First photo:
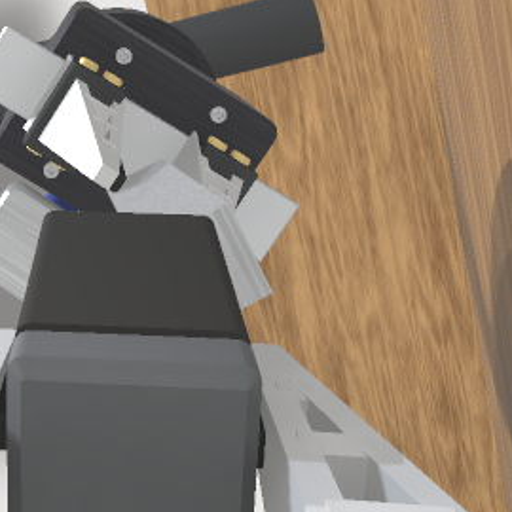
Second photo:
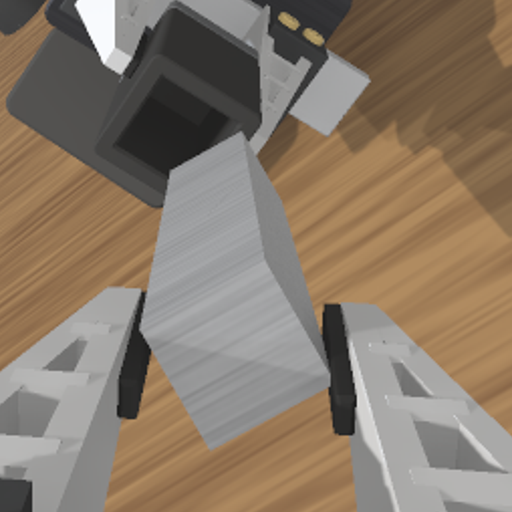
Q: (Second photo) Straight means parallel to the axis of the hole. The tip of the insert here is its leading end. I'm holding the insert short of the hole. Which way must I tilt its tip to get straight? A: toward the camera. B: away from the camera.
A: A
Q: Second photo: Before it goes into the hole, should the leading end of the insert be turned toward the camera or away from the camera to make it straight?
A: toward
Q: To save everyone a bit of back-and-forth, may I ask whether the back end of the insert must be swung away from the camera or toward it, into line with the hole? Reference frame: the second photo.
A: Away
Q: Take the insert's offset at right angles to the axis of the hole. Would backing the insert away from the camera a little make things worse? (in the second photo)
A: Yes
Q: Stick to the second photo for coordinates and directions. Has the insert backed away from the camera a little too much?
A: Yes
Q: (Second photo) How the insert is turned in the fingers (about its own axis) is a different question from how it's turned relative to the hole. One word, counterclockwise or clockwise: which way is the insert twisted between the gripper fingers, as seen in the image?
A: counterclockwise
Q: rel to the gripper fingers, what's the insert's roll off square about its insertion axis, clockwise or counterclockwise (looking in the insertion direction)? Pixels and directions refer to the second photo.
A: counterclockwise
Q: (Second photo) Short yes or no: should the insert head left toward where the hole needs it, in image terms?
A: Yes
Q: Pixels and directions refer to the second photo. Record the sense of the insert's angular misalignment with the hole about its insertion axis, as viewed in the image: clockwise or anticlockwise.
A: clockwise
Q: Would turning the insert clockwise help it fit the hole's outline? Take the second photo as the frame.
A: No.
